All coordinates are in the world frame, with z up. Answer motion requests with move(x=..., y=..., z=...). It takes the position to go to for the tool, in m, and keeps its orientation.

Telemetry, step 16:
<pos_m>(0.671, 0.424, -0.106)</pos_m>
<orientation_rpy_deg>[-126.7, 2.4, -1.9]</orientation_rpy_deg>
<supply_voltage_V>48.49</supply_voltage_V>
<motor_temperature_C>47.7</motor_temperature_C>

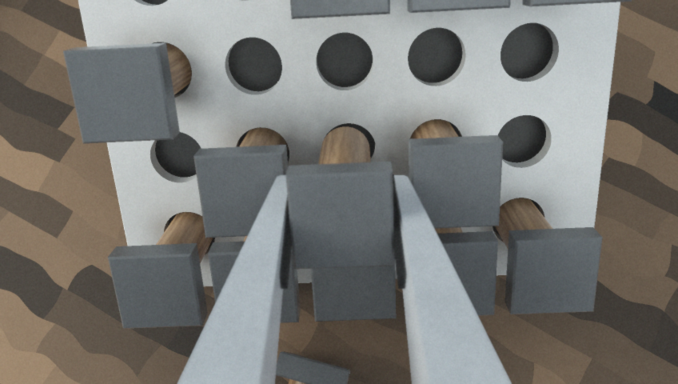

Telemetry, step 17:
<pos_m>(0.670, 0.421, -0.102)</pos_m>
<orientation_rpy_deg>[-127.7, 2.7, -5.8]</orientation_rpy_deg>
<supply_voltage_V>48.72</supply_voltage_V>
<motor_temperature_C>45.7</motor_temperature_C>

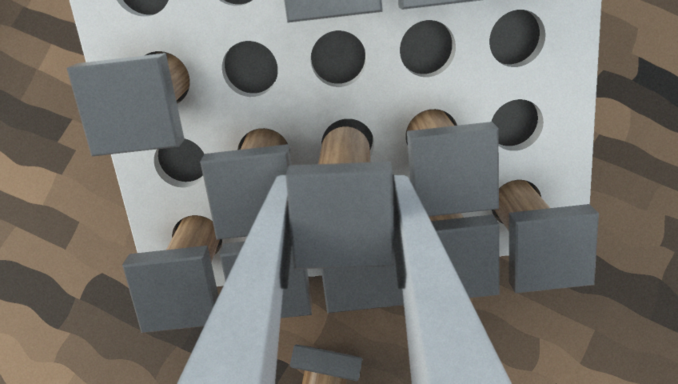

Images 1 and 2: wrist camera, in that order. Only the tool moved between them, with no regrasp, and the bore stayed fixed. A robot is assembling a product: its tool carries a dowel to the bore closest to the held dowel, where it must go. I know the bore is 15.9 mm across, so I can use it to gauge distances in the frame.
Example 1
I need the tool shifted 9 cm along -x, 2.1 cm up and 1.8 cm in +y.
move(x=0.580, y=0.439, z=-0.081)
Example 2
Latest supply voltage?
48.72 V
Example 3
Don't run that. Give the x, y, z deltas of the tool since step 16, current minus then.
(-0.001, -0.003, 0.004)
